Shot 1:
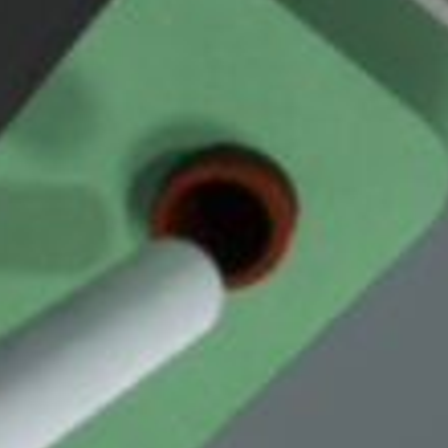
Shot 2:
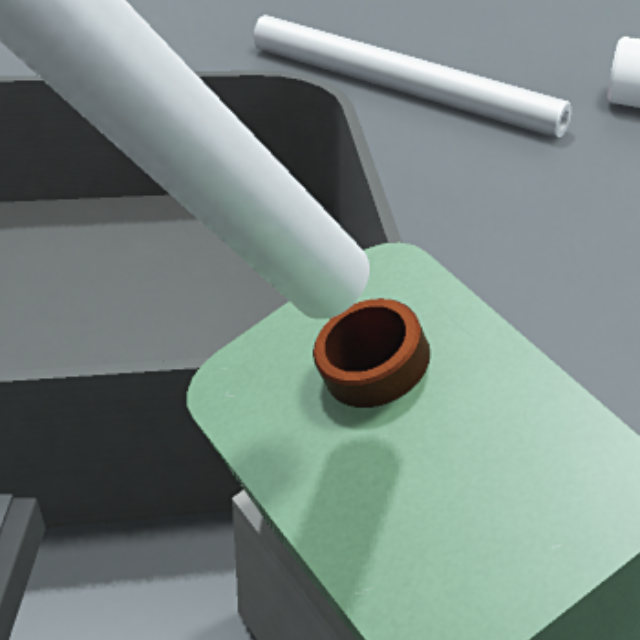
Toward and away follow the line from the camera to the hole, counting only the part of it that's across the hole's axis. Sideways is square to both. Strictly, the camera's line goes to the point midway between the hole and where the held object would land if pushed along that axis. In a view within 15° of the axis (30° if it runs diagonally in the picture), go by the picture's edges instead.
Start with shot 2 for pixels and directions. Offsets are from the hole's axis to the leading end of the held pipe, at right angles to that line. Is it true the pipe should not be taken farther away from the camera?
No
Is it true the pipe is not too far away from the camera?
Yes
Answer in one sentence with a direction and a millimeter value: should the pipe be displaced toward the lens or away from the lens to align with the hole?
It should be displaced 2.1 mm away from the lens.
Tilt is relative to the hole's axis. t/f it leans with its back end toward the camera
true
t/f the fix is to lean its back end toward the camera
false
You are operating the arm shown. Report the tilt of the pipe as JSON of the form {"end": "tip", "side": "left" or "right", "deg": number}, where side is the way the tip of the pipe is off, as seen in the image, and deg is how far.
{"end": "tip", "side": "right", "deg": 13.6}
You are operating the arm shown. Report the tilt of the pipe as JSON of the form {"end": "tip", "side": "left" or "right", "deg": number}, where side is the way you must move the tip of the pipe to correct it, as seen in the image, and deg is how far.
{"end": "tip", "side": "left", "deg": 13.6}
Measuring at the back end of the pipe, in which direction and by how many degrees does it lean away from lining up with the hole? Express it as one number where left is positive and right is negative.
+13.6°
